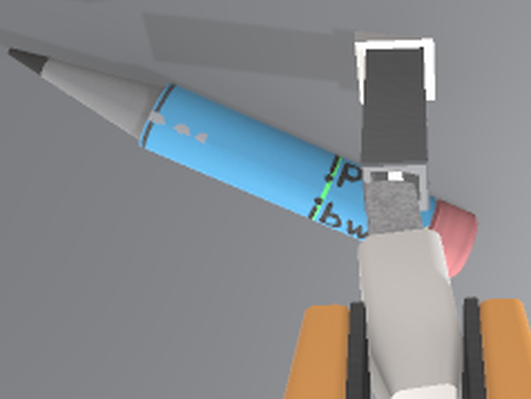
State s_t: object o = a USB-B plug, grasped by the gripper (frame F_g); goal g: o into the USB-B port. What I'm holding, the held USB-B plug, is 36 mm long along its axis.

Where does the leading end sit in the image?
(390, 199)

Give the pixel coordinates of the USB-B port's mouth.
(396, 189)

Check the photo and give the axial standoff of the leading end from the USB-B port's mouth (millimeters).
11.9

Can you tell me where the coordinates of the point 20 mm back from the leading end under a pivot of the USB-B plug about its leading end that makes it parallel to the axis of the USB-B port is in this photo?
(389, 314)

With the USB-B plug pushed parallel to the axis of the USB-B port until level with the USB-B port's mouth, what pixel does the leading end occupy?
(390, 143)

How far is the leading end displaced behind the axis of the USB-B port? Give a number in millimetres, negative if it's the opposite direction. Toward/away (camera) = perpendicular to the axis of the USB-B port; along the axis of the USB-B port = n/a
-10.5

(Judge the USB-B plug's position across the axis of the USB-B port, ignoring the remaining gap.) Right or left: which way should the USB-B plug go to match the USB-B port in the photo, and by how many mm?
Right, 0.9 mm

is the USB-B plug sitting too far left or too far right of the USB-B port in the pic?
too far left

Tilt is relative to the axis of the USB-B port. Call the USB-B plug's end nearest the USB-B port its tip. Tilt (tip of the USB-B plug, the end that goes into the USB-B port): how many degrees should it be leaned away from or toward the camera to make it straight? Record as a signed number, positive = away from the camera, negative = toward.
-6°

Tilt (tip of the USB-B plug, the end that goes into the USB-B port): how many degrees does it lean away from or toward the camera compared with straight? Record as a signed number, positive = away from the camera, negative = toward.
6°

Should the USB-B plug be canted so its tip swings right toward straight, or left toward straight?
Right

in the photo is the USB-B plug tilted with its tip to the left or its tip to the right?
left

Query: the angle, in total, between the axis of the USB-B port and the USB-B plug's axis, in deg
9
